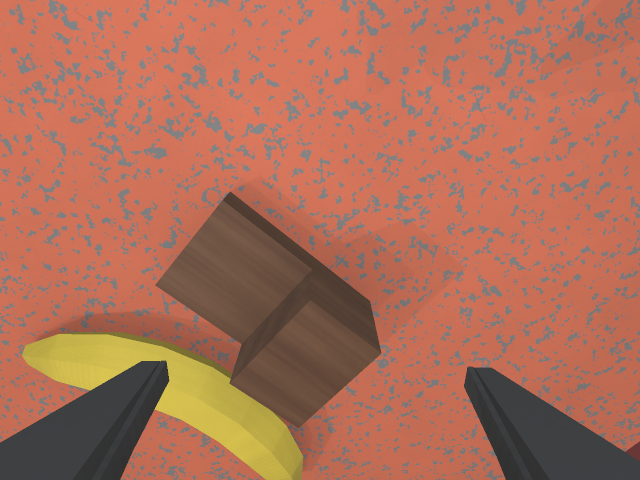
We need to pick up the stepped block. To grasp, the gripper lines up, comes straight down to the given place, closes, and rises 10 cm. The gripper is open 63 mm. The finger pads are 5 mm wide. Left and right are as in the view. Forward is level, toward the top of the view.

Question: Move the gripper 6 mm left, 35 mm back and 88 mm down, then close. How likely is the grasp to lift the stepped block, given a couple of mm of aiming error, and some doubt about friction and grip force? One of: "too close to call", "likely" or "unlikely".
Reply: unlikely

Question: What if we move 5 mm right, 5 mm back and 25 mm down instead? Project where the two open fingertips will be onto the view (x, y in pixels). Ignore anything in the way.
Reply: (221, 325) and (451, 330)

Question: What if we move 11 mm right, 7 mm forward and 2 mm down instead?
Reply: (219, 335) and (518, 341)

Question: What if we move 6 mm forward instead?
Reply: (164, 347) and (468, 353)

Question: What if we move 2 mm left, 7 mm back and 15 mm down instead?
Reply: (185, 353) and (434, 358)
